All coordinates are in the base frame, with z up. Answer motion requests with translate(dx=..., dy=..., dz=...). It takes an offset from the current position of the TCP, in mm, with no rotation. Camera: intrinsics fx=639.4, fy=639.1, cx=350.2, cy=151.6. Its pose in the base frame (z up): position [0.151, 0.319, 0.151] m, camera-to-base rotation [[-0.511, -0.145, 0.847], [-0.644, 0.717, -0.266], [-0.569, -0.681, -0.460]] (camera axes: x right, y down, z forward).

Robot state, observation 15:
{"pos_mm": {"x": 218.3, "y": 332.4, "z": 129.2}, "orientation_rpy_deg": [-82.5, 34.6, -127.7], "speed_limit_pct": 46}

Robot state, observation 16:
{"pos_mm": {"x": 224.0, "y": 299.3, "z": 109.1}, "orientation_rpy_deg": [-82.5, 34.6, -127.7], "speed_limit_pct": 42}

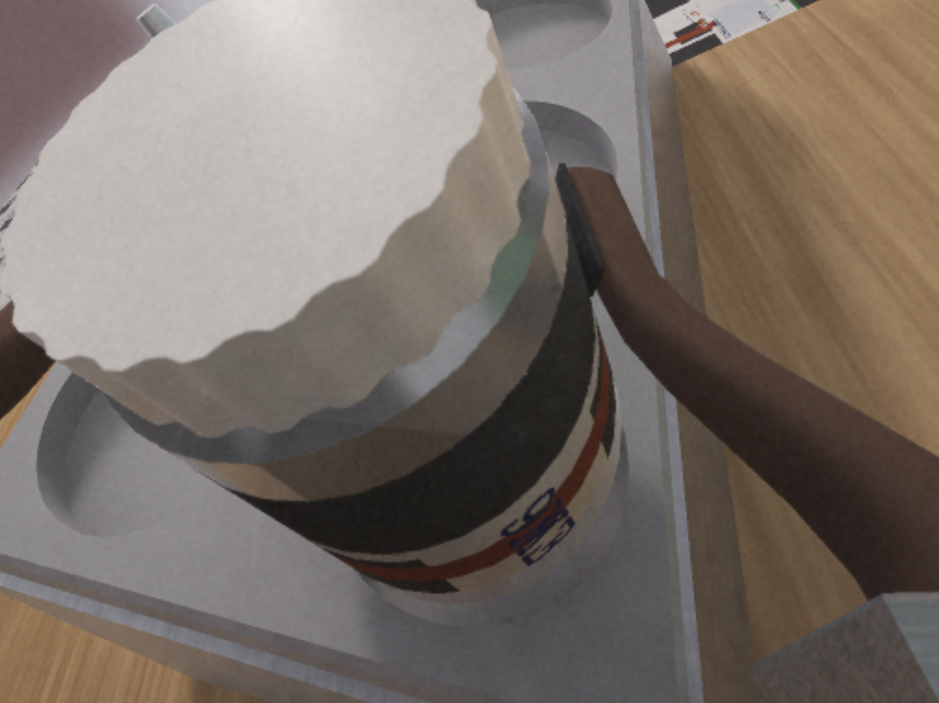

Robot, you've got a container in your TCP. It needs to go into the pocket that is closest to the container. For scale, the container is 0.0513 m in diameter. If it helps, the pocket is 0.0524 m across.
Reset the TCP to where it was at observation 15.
translate(dx=-5.7, dy=33.1, dz=20.1)

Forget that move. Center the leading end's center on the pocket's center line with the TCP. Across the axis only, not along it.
translate(dx=0.4, dy=-0.2, dz=0.1)
